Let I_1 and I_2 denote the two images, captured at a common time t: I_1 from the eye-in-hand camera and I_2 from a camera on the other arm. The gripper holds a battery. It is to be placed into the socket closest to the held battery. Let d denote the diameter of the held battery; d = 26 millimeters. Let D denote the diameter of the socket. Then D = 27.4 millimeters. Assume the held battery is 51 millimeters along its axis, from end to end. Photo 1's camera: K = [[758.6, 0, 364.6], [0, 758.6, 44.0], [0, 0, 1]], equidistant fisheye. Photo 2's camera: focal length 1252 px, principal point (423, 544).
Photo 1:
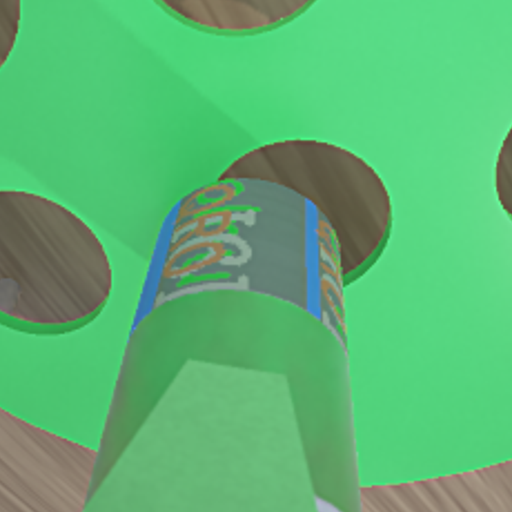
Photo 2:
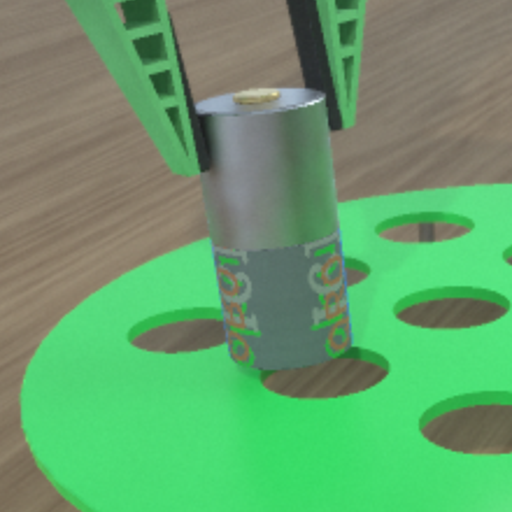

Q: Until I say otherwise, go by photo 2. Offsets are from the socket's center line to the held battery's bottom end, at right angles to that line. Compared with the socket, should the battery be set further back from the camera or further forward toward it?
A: Further forward
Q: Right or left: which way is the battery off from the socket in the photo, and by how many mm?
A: Left, 6.4 mm
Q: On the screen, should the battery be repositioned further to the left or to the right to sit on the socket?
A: It should be repositioned further to the right.
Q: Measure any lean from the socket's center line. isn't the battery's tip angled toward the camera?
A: yes
